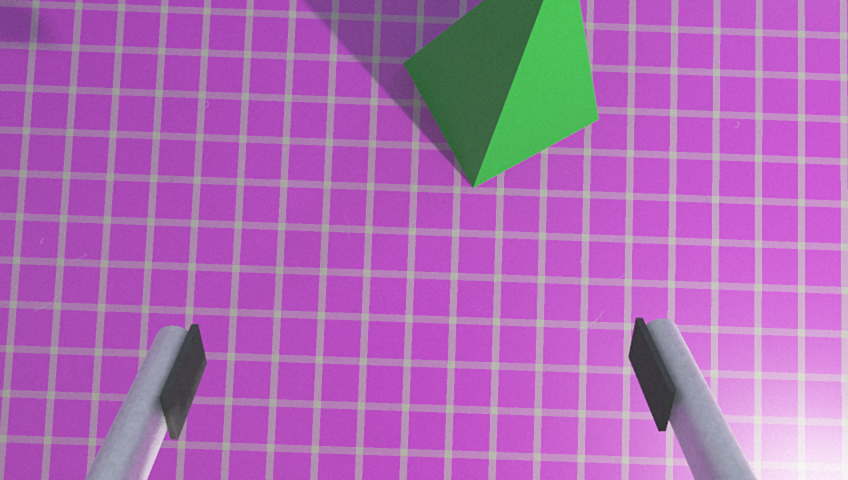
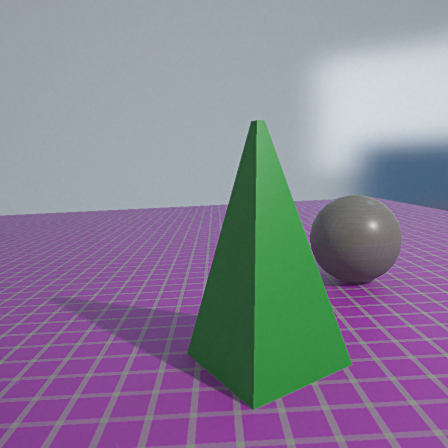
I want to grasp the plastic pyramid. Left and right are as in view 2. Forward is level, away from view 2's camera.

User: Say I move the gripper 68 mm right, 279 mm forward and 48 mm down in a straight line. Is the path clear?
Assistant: Yes.
